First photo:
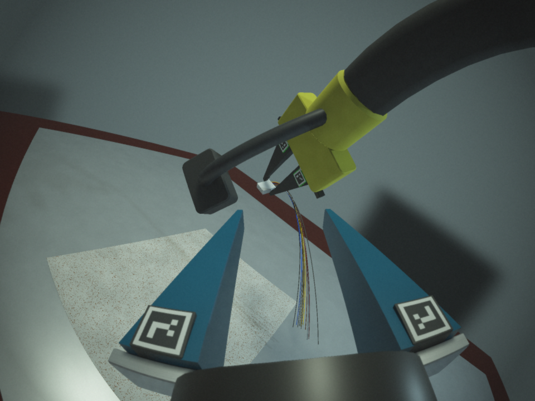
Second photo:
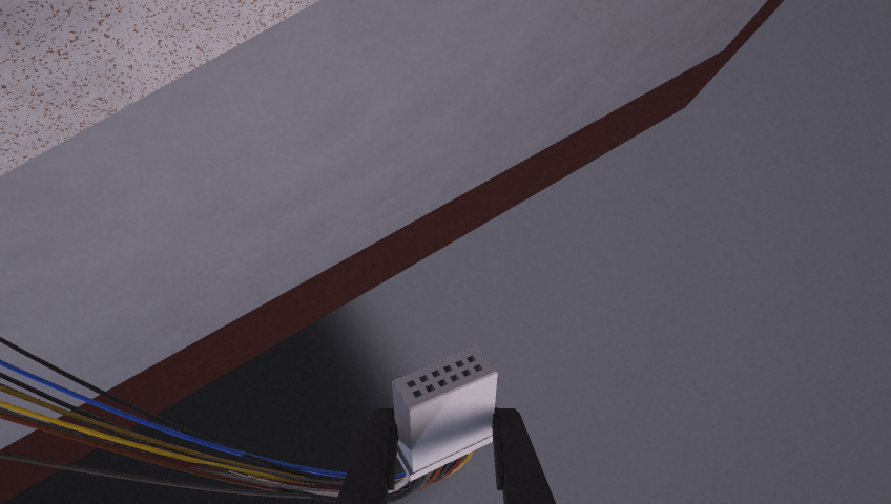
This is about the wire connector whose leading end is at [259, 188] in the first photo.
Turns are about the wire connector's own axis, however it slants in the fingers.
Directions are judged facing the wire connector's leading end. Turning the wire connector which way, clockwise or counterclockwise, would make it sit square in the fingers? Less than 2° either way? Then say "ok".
clockwise
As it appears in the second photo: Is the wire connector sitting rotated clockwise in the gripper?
no
